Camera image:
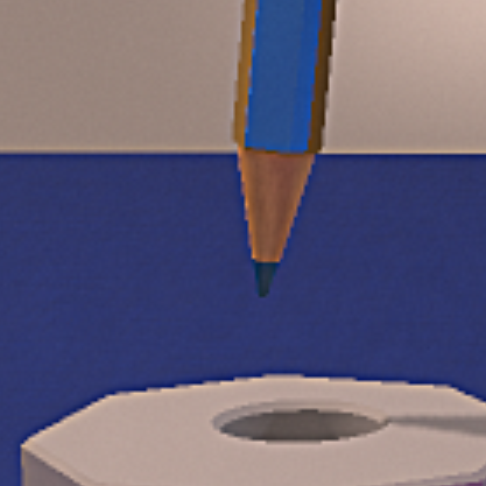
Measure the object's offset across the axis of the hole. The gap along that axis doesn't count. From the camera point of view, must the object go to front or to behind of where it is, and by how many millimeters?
To front, 3.7 mm
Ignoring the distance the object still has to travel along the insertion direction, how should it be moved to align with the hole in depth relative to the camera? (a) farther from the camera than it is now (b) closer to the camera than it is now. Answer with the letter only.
b
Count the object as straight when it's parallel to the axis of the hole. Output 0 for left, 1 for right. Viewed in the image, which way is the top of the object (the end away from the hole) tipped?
1
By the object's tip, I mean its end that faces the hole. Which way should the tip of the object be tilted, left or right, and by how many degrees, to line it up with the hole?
Right, 6 degrees
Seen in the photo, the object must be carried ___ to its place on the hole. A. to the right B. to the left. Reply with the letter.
A
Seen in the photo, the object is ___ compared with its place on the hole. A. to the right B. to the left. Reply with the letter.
B
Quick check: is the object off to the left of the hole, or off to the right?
It's off to the left.
